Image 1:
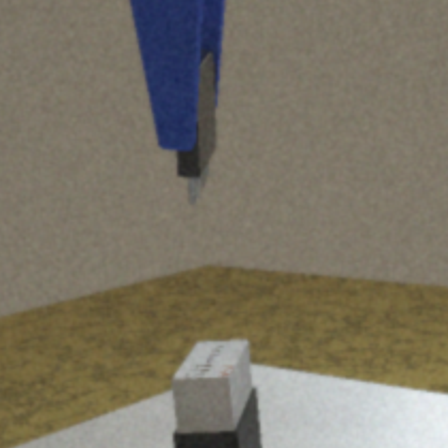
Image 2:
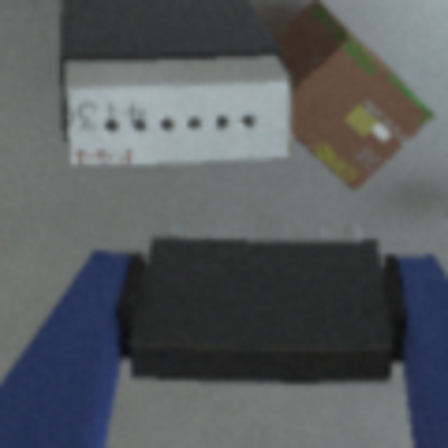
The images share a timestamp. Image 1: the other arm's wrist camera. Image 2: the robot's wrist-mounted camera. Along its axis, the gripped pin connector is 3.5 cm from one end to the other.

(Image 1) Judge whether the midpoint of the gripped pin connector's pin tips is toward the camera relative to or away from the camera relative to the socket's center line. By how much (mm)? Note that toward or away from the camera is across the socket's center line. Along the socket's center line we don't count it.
away, 7.9 mm
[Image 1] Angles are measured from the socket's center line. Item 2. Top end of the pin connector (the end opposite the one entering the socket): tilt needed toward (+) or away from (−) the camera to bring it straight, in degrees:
-11°
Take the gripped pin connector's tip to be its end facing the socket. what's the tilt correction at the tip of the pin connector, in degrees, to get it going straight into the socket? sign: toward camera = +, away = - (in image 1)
+11°
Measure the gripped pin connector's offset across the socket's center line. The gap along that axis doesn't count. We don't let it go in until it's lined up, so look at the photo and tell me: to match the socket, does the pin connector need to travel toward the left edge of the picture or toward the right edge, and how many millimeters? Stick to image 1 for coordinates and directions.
Toward the left edge, 1.5 mm
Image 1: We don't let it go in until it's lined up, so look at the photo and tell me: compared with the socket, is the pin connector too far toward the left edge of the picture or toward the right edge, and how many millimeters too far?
Toward the right edge, 1.5 mm
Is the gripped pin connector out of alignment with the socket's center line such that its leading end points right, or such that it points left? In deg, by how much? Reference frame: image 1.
left, 3°
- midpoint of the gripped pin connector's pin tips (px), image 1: (199, 189)
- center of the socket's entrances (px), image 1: (211, 358)
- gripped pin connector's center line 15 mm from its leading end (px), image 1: (197, 135)
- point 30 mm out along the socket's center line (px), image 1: (201, 254)
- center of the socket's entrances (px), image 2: (179, 124)
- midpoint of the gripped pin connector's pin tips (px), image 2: (265, 229)
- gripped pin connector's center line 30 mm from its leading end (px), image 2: (261, 345)
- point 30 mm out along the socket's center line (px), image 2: (198, 188)
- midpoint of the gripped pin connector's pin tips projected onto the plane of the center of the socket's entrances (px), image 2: (223, 123)
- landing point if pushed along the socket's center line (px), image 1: (216, 351)
